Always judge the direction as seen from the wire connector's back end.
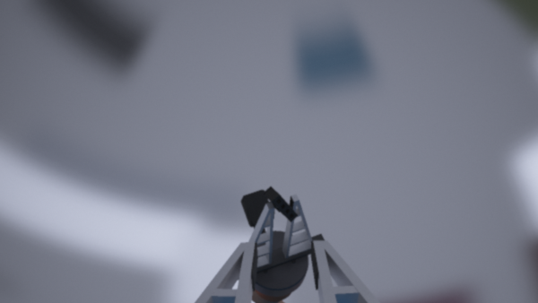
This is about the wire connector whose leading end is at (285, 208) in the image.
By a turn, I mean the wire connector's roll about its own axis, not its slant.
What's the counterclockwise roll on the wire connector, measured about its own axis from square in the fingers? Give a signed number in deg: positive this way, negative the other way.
-28.1
